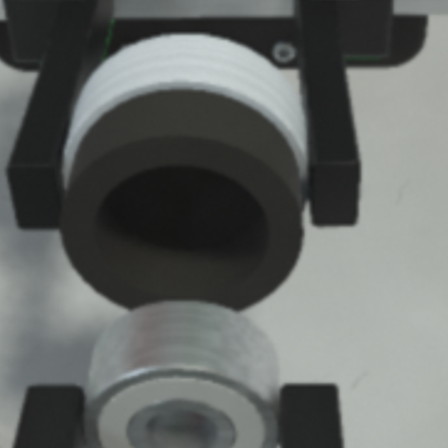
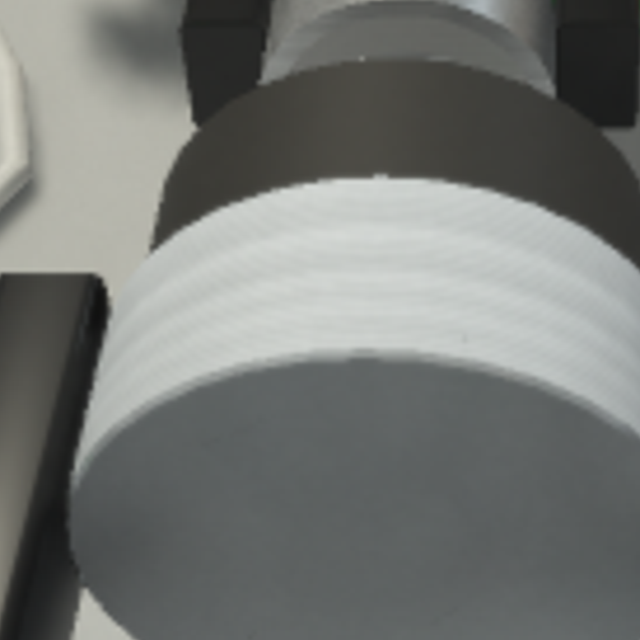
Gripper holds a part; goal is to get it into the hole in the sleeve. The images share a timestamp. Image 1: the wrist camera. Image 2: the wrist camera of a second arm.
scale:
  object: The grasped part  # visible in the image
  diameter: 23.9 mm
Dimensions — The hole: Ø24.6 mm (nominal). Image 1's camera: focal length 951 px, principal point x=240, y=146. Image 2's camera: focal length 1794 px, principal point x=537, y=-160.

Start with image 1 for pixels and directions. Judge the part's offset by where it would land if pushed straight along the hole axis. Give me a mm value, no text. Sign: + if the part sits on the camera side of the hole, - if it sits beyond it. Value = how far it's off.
-5.9
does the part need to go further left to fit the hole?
yes
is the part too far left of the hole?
no
